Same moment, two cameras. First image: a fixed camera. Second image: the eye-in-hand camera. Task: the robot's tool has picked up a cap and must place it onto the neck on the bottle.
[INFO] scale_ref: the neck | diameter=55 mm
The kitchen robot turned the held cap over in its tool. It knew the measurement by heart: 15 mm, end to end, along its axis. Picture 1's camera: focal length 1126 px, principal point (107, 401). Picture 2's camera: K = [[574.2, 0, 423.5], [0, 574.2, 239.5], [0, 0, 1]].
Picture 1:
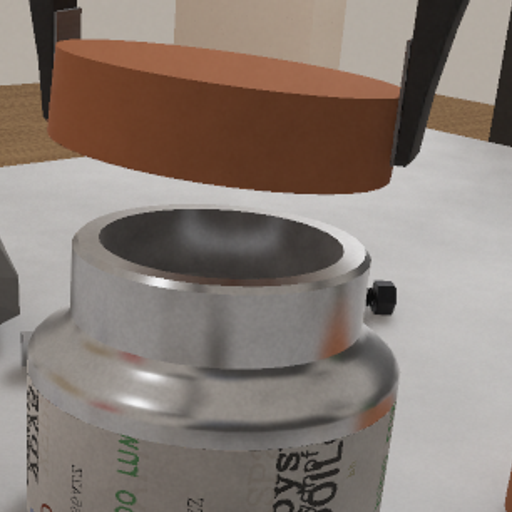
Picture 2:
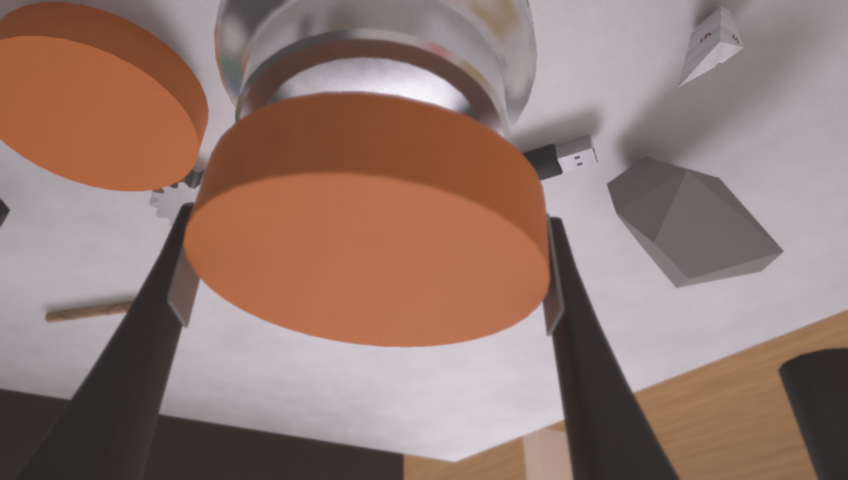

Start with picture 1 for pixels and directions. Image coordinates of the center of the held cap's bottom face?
(217, 152)
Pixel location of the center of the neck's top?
(220, 240)
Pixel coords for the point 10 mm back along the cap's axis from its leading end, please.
(226, 95)
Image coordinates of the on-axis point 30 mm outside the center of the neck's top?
(233, 73)
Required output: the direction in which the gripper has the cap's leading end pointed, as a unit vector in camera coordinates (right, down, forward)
[-0.12, 0.92, 0.38]
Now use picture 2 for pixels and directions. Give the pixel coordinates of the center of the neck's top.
(373, 149)
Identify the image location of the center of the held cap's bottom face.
(378, 211)
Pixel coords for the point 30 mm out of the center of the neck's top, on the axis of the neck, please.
(364, 275)
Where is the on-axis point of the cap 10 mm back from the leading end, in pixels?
(372, 257)
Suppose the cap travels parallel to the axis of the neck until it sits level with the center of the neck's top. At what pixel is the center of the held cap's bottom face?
(381, 148)
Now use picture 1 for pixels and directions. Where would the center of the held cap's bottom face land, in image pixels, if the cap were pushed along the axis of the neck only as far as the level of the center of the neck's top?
(211, 239)
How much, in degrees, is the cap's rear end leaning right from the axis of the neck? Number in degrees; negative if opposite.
5
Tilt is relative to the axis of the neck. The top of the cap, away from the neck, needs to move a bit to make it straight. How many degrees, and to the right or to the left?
5° to the left
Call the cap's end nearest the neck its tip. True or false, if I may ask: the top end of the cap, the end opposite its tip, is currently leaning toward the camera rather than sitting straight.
False
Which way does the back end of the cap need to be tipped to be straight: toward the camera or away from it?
The back end needs to be tipped toward the camera.
